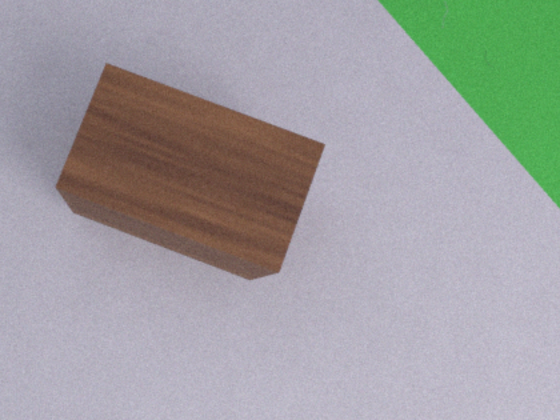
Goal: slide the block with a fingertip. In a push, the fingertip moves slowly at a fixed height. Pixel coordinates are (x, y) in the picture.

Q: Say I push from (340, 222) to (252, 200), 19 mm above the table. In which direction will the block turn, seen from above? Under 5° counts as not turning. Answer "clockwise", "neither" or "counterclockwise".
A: neither

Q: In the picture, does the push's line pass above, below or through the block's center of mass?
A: Through it

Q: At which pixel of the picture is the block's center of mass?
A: (185, 182)

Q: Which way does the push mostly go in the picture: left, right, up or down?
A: left
